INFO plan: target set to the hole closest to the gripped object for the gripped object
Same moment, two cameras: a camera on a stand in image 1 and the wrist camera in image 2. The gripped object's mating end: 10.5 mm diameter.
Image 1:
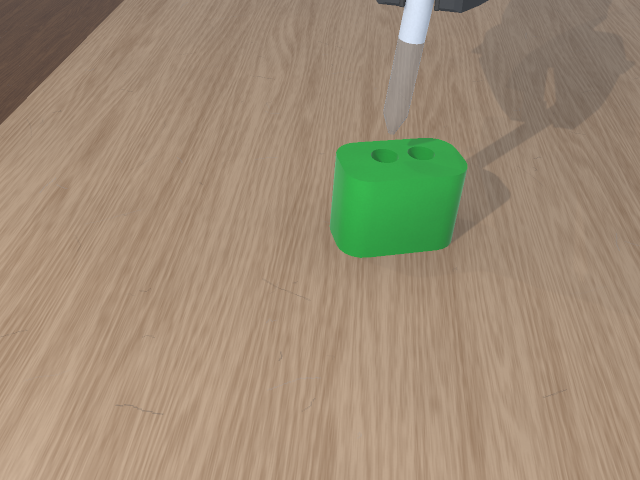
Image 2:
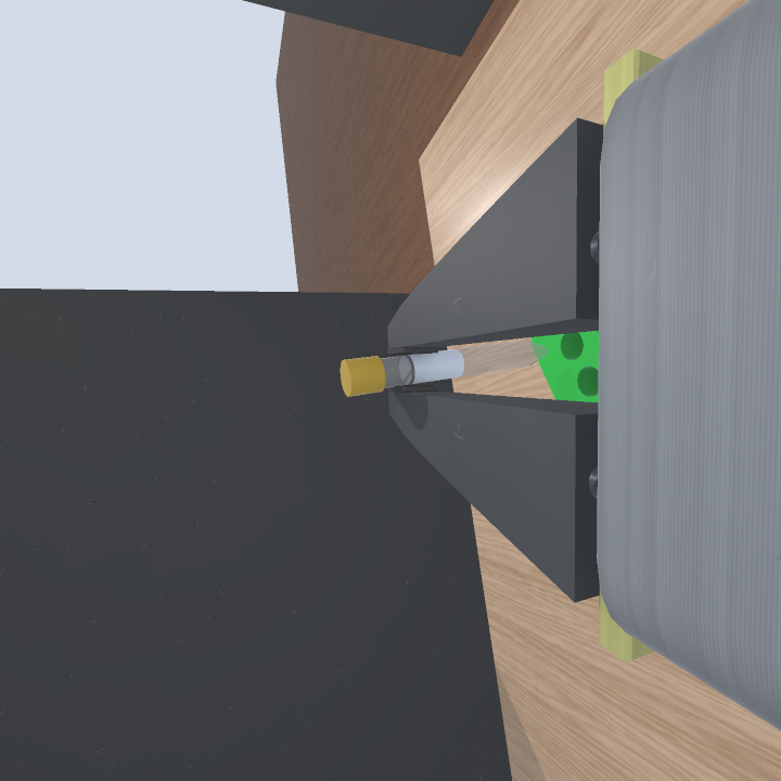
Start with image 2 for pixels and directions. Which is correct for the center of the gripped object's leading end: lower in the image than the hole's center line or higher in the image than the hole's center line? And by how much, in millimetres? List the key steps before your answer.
Tip at (545, 350), hole at (571, 345)
Gap along the axis ≈ 12.4 mm
Pushed straight in, it lands at (568, 349)
Its miss has a component of 4.1 px down in the image
Scale that way ≈ 2.39 px/mm
Offset = 4.1 / 2.39 = 1.7 mm
=> 1.7 mm lower
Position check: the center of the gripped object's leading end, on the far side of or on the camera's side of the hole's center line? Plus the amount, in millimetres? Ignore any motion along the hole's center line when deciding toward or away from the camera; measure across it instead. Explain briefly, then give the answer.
Image 2: tip at (545, 350), hole at (571, 345)
Image 1: tip at (391, 133), hole at (384, 155)
Let g be the gap along the axis, d the offset away from image 2's camera, and s the offset downward in image 2
s ≈ 1.7 mm
In image 2 it looks 9.8 mm out along the axis: 0.7 g + 0.71 d = 9.8
In image 1 it looks 9.9 mm out along the axis: 0.87 g - 0.48 d - 0.08 s = 9.9
Solving: g = 12.4 mm, d = 1.6 mm
=> 1.6 mm to the far side
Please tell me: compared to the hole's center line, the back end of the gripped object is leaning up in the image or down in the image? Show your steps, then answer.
Tip at (545, 350)
50 mm back along its center line: (438, 365)
If it were straight, that would be at (438, 356)
The difference has a component of 9.2 px down in the image
At about 2.73 px/mm, that's 9.2 / 2.73 = 3.4 mm
Its back end leans asin(3.4 / 50) = 4° that way, so its tip points up in the image
=> Down
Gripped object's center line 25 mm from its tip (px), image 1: (402, 79)
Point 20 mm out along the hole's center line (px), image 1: (390, 114)
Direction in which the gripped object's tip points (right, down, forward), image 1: [-0.13, 0.78, 0.62]
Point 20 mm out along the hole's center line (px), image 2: (533, 347)
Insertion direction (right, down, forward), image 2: [0.92, -0.08, 0.38]
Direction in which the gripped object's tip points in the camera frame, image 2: [0.92, -0.14, 0.36]
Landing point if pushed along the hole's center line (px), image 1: (387, 158)
